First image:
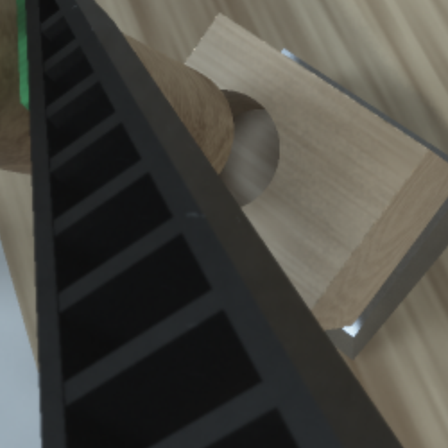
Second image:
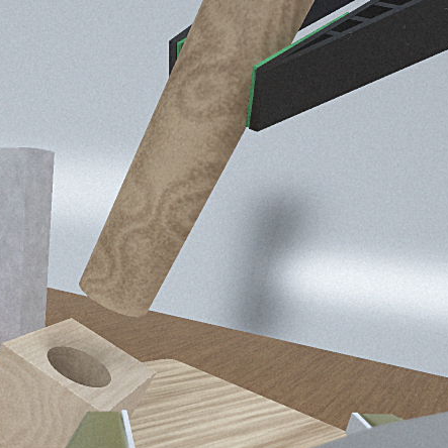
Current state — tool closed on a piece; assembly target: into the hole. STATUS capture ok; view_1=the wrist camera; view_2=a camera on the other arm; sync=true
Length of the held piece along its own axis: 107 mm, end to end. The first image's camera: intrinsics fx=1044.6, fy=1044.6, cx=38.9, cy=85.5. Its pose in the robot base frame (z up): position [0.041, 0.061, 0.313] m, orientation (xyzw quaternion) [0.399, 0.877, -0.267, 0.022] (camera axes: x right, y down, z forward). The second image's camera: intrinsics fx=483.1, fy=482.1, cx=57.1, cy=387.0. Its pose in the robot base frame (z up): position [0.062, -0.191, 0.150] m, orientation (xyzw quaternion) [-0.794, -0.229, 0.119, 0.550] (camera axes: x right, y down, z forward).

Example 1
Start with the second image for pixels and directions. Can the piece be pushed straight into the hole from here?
Yes. It's lined up and straight, so guide it straight in.
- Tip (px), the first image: (168, 132)
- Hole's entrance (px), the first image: (219, 150)
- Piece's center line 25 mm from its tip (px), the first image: (118, 115)
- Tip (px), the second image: (113, 297)
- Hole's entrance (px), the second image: (79, 366)
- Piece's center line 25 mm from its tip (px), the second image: (143, 235)
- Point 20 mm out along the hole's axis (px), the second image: (99, 325)
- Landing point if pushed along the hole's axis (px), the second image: (79, 366)
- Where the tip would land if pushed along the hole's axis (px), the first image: (219, 150)
